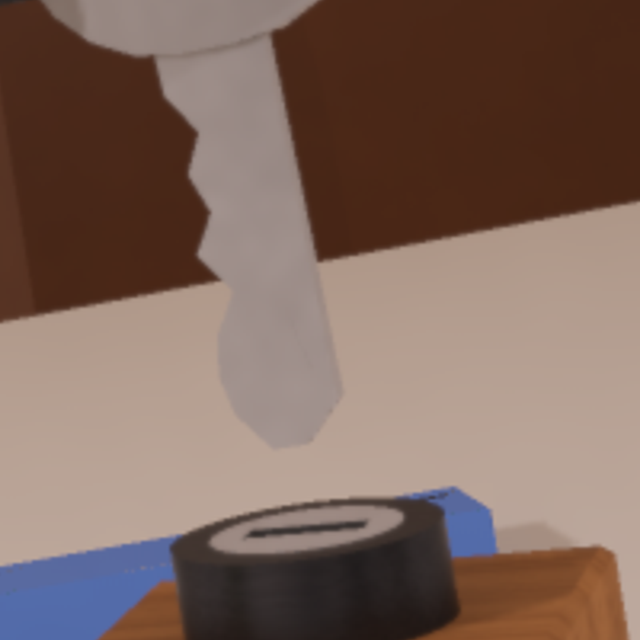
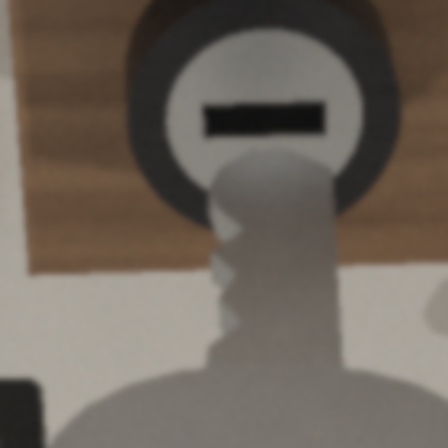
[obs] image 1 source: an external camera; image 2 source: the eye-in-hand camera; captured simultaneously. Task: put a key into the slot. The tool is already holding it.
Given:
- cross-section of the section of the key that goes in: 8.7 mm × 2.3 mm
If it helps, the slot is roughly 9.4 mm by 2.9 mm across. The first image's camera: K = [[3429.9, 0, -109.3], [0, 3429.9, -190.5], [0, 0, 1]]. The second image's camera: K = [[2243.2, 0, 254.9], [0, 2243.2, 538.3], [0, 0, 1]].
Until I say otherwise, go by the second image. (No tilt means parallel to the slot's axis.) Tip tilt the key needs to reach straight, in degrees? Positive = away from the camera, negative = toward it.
-3°

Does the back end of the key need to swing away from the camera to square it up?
Yes

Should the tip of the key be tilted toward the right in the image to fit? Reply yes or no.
no

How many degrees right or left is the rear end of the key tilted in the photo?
3° left.
